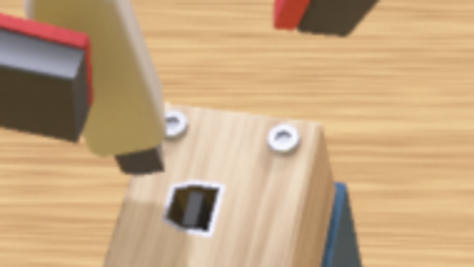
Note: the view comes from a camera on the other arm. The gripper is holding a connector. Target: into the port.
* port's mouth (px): (192, 206)
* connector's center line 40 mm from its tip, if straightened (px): (83, 8)
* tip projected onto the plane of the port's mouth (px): (160, 204)
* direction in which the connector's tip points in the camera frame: [0.27, 0.65, 0.71]

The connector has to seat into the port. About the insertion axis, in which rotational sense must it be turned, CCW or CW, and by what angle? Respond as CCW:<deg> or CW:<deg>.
CW:21

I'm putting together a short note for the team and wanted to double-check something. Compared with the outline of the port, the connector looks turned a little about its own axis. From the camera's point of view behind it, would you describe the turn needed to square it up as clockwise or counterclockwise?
Clockwise
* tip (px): (141, 155)

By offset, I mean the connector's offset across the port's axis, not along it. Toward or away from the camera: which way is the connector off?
Away from the camera

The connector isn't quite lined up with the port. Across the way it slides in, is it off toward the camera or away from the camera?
away
